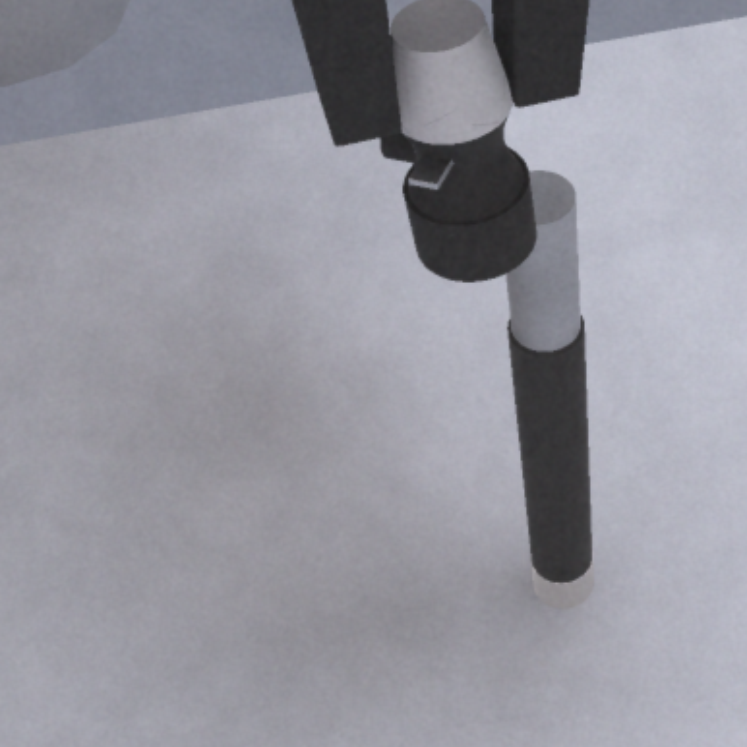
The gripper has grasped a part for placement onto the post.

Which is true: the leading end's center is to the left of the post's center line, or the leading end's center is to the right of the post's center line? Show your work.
Leading end at [476, 239], post at [537, 197]
Gap along the axis ≈ 3.2 mm
Pushed straight on, it lands at [478, 254]
Its miss has a component of 63.8 px left
Scale that way ≈ 6.68 px/mm
Offset = 63.8 / 6.68 = 9.6 mm
Final answer: Left
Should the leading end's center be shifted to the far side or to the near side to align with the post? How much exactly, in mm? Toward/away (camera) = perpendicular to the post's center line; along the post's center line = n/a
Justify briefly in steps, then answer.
Leading end at [476, 239], post at [537, 197]
Gap along the axis ≈ 3.2 mm
Pushed straight on, it lands at [478, 254]
Its miss has a component of 51.8 px to the near side
Scale that way ≈ 4.77 px/mm
Offset = 51.8 / 4.77 = 10.9 mm
Final answer: Far side, 10.9 mm
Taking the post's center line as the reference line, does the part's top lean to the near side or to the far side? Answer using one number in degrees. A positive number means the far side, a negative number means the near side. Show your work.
If it were straight, the part would be seen about 44° from end-on
It's seen about 47° from end-on
Its top leans 47 - 44 = 3° to the far side, so its leading end points to the near side
Final answer: 3
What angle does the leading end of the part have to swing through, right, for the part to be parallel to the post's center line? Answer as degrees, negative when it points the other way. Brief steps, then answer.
Leading end at [476, 239]
30 mm back along its center line: [445, 70]
If it were straight, that would be at [456, 74]
The difference has a component of 10.0 px left
At about 7.83 px/mm, that's 10.0 / 7.83 = 1.3 mm
Its top leans asin(1.3 / 30) = 2° that way, so its leading end points right
Final answer: -2
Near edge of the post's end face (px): [540, 224]
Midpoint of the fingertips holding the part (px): [449, 93]
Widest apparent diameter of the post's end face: 78 px
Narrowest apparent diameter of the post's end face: 54 px
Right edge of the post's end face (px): [575, 193]
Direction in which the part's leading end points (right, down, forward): [0.09, 0.63, 0.77]
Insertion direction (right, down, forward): [0.04, 0.61, 0.79]
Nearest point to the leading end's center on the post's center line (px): [535, 182]
